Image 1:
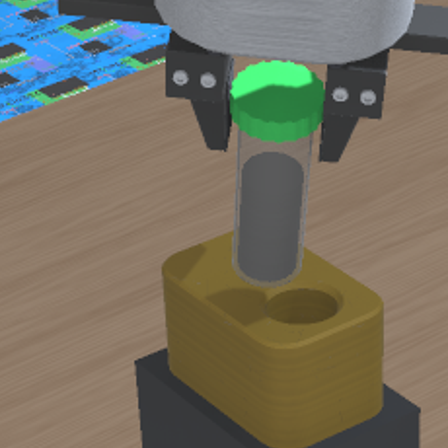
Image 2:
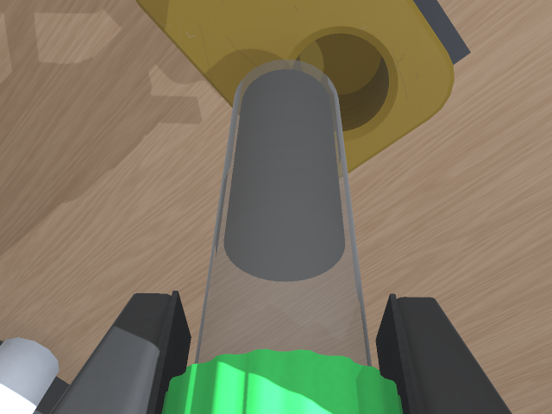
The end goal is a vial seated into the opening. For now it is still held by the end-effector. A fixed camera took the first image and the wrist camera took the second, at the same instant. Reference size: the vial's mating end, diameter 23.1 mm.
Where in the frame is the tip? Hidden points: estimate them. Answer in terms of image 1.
(266, 264)
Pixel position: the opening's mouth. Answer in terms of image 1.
(301, 302)
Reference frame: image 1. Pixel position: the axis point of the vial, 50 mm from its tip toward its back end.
(274, 149)
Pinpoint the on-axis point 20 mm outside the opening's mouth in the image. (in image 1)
(300, 249)
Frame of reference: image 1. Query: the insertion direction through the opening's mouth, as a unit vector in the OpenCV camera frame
[0.05, 0.78, 0.62]
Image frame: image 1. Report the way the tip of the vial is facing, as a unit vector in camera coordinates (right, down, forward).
[-0.03, 0.59, 0.80]
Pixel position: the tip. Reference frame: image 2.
(286, 105)
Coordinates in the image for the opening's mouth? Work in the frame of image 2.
(338, 87)
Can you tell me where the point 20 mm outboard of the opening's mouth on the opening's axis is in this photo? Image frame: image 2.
(336, 117)
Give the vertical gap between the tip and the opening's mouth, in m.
0.0142 m
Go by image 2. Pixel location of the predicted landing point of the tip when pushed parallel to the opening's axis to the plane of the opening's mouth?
(292, 85)
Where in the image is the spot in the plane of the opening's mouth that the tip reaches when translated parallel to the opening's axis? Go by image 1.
(268, 301)
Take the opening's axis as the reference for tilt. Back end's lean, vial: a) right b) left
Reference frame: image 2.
a
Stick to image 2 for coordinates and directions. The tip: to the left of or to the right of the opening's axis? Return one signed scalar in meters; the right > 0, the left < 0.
-0.0111
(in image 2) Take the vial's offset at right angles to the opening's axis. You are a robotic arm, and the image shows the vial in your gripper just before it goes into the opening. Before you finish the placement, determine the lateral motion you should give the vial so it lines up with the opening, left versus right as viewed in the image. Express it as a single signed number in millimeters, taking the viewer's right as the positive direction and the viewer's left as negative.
+11.1 mm
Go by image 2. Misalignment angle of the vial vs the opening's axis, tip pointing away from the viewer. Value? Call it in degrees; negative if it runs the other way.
-14
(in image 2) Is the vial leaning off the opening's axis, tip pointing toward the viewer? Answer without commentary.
Yes
